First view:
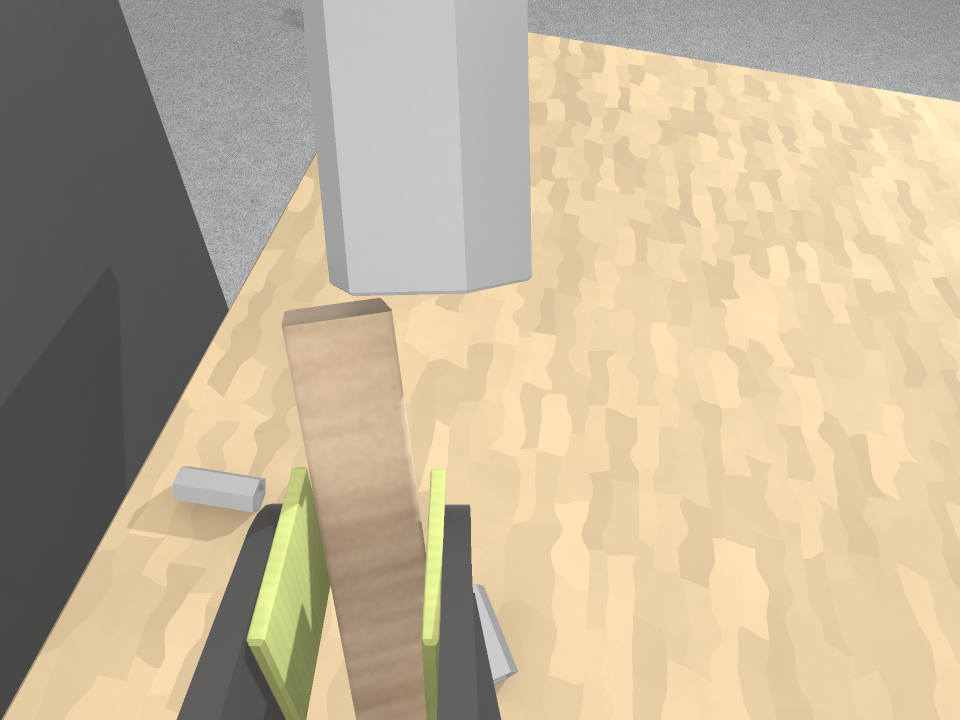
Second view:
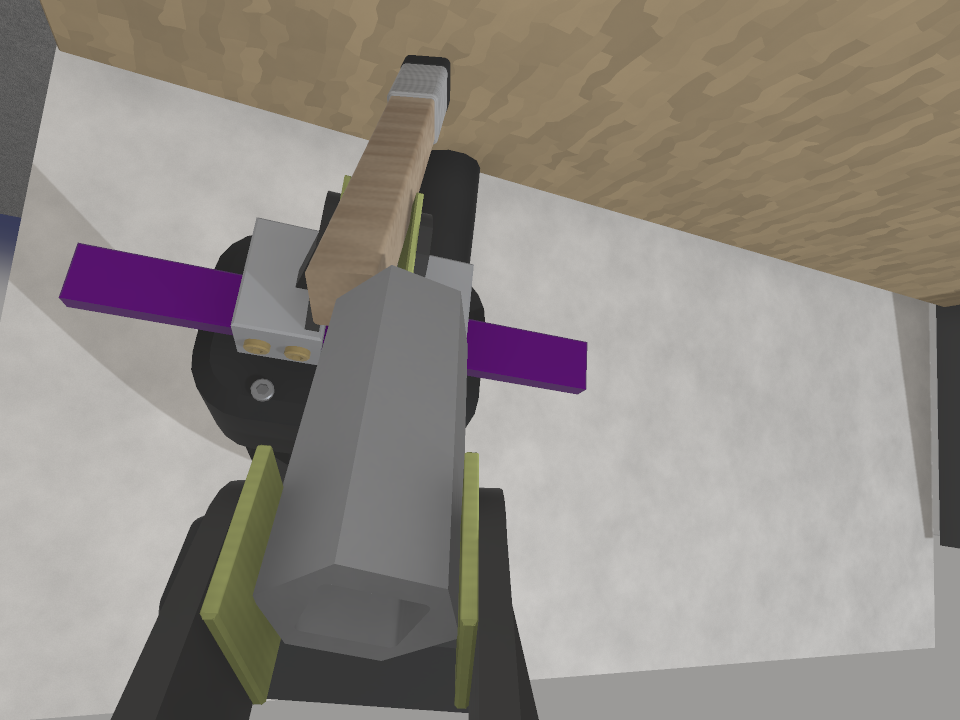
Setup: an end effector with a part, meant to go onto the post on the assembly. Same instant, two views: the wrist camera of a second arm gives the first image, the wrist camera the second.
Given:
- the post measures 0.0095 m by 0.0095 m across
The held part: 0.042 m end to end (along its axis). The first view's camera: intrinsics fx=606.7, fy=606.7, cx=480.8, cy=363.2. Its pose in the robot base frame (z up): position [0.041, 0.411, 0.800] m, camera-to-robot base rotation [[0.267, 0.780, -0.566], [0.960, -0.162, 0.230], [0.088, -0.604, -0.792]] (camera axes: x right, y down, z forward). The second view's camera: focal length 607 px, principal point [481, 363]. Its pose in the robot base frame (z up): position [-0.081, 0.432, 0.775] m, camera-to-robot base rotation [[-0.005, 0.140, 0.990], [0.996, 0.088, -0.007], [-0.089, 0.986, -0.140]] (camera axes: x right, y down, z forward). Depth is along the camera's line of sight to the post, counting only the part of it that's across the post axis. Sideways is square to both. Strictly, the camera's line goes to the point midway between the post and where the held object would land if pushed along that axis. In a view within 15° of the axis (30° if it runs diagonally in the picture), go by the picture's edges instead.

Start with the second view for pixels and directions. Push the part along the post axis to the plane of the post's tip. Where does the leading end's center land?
[406, 314]

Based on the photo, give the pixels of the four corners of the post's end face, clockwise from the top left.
[304, 269], [374, 275], [379, 329], [313, 324]

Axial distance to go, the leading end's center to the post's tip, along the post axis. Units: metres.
0.0016 m

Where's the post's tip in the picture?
[343, 300]

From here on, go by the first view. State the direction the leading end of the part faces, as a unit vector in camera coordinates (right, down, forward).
[0.04, 0.97, 0.25]

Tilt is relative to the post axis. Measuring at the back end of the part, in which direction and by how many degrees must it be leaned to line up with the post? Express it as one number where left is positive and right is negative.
+4°

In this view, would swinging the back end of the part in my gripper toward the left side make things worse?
No

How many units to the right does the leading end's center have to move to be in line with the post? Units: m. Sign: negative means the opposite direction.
-0.0089

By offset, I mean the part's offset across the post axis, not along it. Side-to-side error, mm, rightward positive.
8.9 mm

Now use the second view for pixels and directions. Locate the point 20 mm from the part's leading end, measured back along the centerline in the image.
[388, 432]

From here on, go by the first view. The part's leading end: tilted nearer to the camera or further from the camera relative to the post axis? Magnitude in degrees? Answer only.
0°

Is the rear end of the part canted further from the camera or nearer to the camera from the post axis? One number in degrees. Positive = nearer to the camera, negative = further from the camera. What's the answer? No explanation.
0

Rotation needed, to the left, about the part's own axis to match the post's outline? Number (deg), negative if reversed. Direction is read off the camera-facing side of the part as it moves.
-23

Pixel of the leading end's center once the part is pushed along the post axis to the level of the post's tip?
[430, 299]

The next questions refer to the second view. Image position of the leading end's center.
[404, 321]

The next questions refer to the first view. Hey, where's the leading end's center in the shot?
[428, 282]

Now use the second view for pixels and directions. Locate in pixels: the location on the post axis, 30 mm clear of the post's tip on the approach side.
[275, 476]

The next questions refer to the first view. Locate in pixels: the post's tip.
[335, 310]
